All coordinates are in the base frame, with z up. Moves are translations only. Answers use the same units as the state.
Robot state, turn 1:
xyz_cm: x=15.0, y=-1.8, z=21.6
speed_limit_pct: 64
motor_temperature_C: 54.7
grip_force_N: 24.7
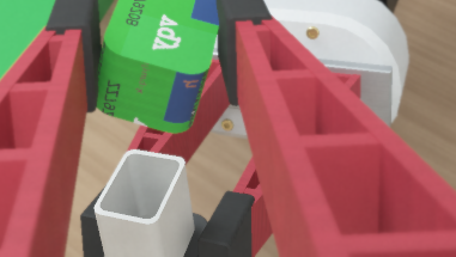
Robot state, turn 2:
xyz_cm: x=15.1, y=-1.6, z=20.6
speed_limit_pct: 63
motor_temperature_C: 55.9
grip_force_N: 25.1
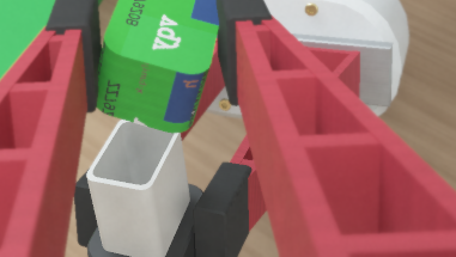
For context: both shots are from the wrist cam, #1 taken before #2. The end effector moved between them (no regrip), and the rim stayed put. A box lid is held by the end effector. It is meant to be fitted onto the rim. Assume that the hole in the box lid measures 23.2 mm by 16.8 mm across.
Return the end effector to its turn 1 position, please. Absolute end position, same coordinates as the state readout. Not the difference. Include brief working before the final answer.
Now at x=15.1, y=-1.6, z=20.6
Move by x=-0.1, y=-0.2, z=1.0
x: 15.1 - 0.1 = 15.0
y: -1.6 - 0.2 = -1.8
z: 20.6 + 1.0 = 21.6
Answer: x=15.0, y=-1.8, z=21.6
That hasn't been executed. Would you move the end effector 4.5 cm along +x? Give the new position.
x=19.6, y=-1.6, z=20.6
